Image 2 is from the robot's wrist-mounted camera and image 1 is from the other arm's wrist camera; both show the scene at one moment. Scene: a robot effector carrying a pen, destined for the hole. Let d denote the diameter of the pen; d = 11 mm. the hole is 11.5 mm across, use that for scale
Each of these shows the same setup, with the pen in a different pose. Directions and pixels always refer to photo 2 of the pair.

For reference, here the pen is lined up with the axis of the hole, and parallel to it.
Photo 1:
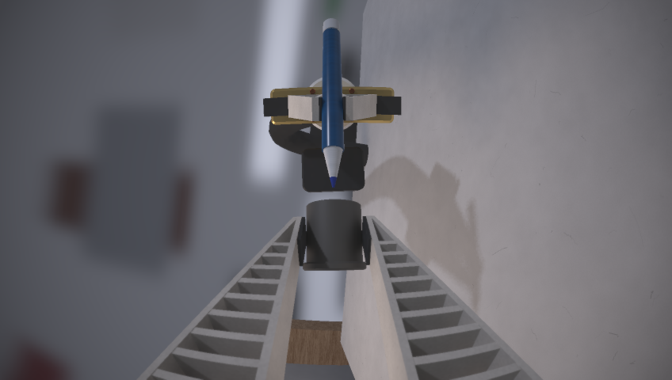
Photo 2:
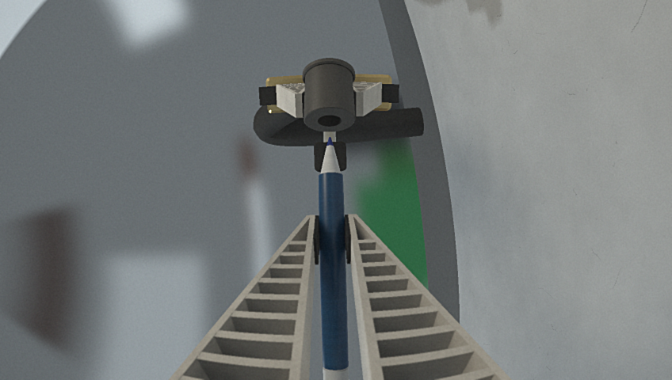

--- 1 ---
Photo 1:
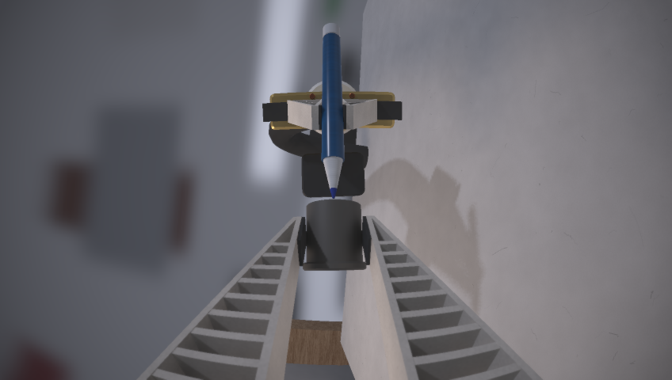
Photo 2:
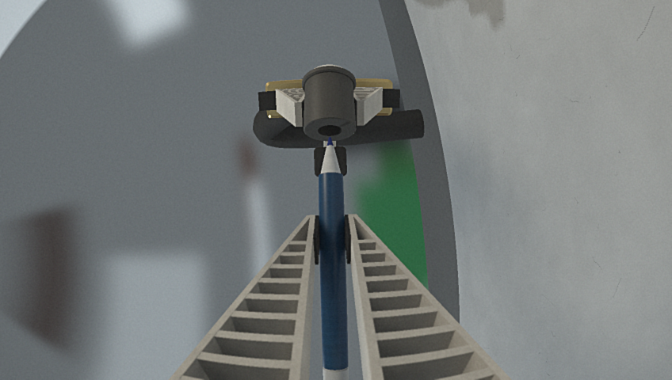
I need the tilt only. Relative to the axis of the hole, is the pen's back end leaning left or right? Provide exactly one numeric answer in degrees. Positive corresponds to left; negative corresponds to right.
0

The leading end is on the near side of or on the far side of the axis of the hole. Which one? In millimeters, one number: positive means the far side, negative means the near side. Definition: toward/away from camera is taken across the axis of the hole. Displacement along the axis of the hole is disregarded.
0

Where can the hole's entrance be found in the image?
(329, 130)
